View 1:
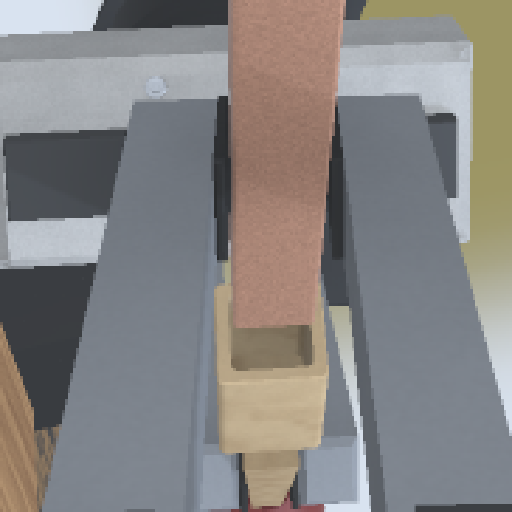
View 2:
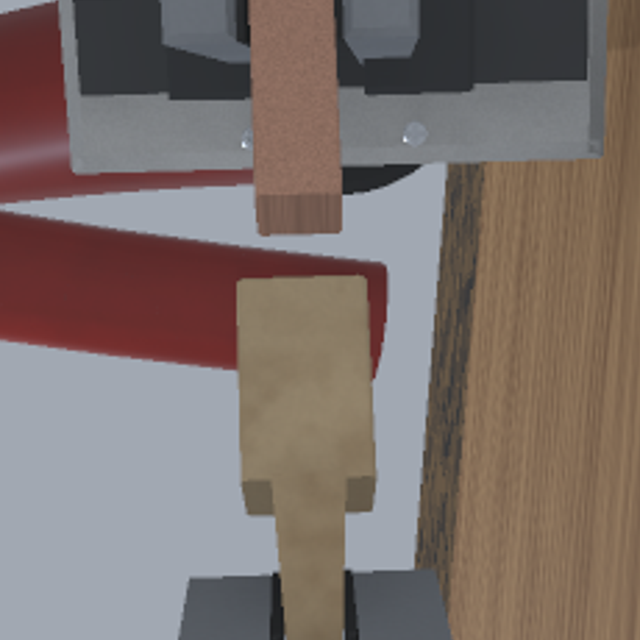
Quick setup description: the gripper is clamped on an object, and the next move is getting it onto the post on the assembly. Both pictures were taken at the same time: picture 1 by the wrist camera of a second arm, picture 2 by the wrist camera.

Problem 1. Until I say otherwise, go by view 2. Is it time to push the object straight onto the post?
Yes. It's lined up and straight, so slide it straight on.
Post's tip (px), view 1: (271, 289)
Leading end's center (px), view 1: (270, 329)
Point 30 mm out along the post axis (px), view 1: (267, 390)
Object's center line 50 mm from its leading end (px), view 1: (264, 472)
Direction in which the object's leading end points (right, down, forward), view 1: [0.02, -0.62, -0.78]
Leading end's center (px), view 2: (302, 302)
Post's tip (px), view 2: (299, 215)
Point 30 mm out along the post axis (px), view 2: (308, 462)
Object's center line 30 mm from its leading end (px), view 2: (311, 559)
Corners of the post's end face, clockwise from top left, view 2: (254, 195), (342, 192), (341, 233), (258, 236)
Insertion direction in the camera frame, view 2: [-0.04, -0.96, 0.27]
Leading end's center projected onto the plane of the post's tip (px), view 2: (299, 215)
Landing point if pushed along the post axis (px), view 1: (271, 289)

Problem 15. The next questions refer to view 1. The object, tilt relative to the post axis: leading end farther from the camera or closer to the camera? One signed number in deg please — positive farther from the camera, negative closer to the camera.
0
